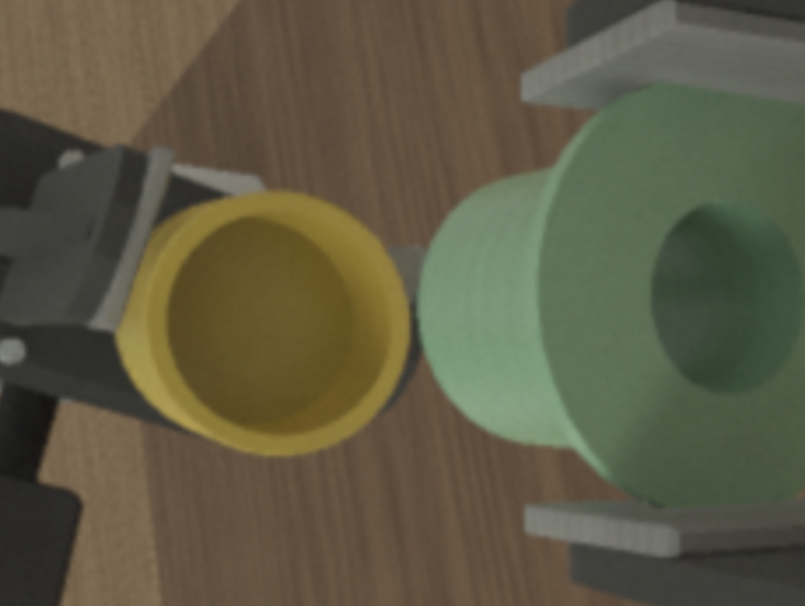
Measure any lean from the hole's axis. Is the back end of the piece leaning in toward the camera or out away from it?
away
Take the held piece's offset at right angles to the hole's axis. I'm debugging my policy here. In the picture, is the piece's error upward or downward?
Upward
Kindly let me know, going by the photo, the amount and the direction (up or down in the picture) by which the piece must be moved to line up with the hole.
Down, 3 mm
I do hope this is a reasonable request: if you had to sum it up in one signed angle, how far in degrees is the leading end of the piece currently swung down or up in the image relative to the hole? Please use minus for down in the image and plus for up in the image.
-3°
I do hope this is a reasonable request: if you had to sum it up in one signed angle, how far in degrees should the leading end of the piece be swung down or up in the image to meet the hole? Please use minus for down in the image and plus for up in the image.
+3°
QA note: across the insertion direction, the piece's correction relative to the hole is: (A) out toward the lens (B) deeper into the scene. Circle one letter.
A
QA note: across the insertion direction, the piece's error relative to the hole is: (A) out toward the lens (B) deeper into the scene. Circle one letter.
B
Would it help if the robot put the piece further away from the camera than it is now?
No
